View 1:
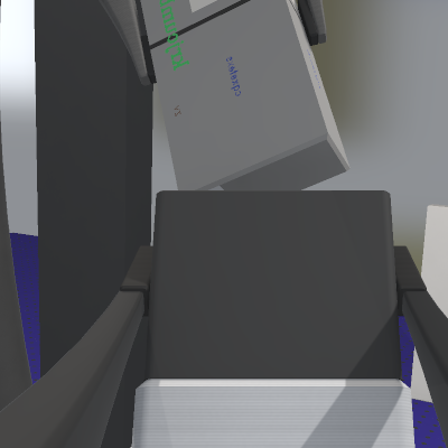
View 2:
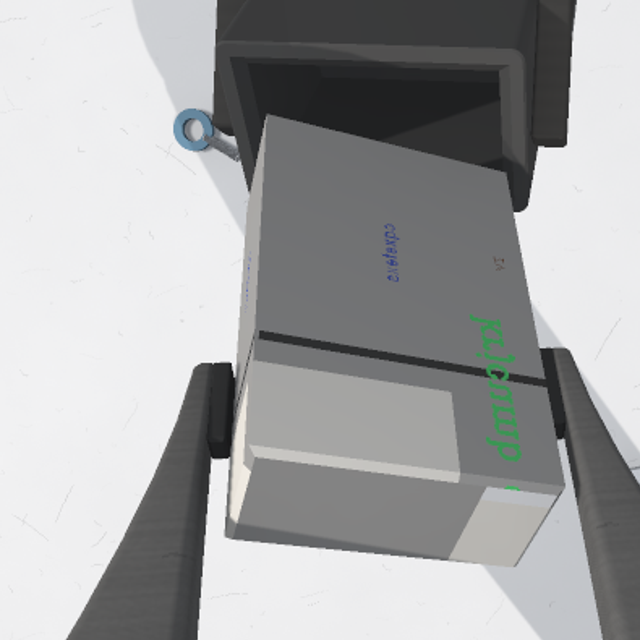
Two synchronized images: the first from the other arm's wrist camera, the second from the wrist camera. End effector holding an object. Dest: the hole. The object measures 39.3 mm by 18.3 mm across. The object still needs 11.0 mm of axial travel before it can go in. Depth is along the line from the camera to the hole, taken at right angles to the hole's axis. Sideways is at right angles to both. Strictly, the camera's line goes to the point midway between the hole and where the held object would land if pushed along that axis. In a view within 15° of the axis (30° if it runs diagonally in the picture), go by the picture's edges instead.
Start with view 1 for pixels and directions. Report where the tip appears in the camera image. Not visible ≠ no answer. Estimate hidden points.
(267, 185)
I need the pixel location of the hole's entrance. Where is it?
(273, 219)
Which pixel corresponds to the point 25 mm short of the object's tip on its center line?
(246, 106)
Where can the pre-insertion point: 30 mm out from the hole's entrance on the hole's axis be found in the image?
(273, 111)
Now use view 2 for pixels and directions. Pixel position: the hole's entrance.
(377, 132)
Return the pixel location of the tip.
(376, 186)
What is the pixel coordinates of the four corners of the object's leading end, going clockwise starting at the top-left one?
(271, 117), (498, 172), (468, 247), (253, 201)
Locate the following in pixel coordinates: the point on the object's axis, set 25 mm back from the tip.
(382, 286)
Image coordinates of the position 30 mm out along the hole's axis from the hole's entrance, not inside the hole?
(339, 231)
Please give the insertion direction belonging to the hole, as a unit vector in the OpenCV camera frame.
[0.09, -0.72, 0.69]
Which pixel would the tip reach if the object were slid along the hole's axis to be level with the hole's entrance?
(389, 152)
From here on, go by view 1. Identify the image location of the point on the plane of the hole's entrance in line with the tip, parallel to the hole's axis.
(266, 226)
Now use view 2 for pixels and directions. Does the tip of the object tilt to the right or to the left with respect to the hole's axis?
Left
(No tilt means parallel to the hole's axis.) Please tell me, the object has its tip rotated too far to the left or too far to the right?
Too far to the left.
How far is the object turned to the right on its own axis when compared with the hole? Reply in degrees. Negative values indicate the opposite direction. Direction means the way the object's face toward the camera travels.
22
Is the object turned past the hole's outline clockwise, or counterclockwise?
clockwise
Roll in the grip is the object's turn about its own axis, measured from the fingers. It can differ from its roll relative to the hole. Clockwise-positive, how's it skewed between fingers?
+17°
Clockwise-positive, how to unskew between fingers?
-17°
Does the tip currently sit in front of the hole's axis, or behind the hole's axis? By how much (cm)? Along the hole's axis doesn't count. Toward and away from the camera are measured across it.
0.29 cm behind
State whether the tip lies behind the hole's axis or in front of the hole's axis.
Behind
